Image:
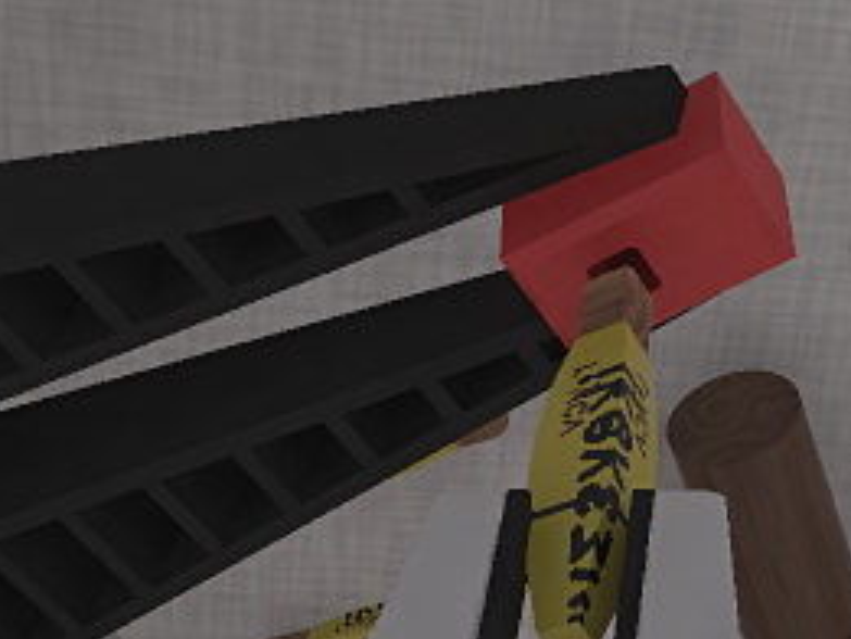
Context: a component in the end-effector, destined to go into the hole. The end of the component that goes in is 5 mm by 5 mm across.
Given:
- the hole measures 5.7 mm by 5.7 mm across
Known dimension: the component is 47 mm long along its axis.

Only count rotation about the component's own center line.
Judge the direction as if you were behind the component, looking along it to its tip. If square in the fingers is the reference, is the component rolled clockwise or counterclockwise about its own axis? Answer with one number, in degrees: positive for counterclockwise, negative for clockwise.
24
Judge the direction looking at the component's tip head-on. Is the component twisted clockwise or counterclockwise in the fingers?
clockwise
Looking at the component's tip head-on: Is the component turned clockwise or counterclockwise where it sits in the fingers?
clockwise
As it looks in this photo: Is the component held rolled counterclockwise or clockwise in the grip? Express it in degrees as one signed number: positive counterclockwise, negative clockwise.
24
